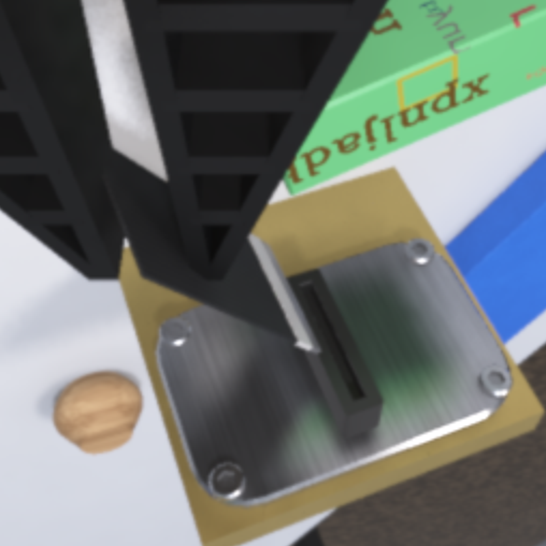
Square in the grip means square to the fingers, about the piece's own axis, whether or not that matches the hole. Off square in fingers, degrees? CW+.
-27°
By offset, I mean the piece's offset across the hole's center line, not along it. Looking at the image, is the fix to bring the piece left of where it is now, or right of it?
The fix is to bring it right.
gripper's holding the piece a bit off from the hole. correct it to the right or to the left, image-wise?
to the right
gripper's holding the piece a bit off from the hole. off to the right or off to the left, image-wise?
to the left
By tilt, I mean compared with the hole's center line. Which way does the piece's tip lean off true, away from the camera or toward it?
Away
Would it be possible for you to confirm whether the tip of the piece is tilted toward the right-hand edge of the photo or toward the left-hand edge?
It is tilted toward the right-hand edge.
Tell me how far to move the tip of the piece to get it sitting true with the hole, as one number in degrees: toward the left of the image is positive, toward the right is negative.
24°
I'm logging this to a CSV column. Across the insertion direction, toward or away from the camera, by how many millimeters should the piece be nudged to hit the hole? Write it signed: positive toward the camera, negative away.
7.9
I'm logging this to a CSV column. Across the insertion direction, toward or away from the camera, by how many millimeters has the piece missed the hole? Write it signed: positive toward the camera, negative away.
-7.9
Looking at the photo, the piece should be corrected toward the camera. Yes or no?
Yes
